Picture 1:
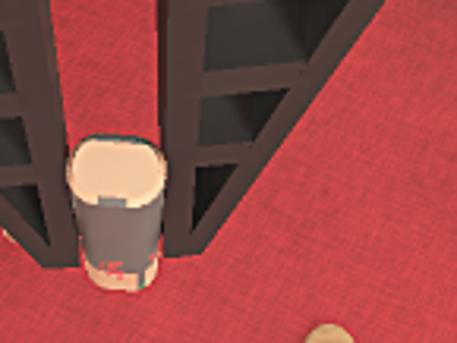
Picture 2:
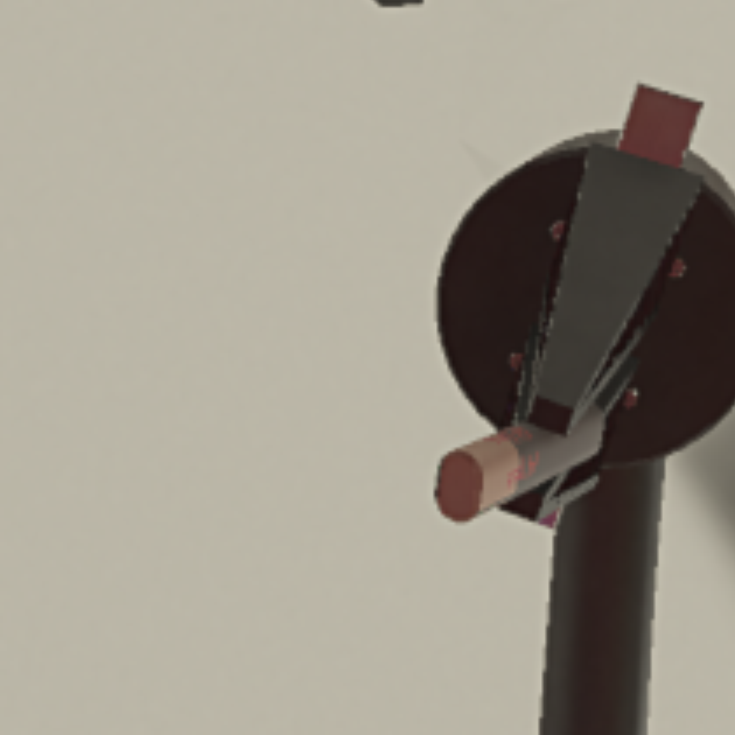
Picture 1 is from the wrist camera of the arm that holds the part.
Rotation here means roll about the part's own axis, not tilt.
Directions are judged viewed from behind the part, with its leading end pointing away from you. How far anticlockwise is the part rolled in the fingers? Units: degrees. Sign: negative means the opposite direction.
-10.7
